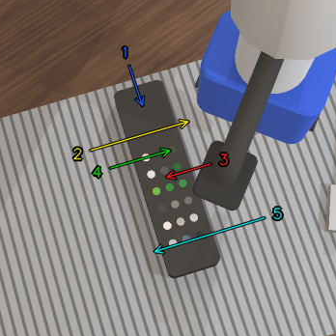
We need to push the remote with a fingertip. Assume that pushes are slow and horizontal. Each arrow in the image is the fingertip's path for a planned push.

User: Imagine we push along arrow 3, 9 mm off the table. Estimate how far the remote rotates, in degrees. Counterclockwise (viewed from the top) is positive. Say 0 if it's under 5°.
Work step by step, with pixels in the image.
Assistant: The push goes from [210, 163] to [166, 177].
In the image, it goes mostly left.
The center of mass is at [165, 177].
The push's line passes through the center of mass.
Pushing left, through the center of mass, slides it with almost no turn.
Answer: 0
